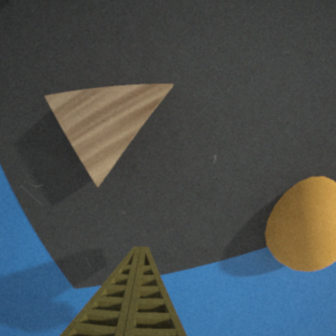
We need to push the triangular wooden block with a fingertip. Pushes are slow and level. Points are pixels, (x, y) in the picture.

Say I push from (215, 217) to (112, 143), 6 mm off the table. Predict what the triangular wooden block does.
It slides, and turns clockwise by about 35° (seen from above).
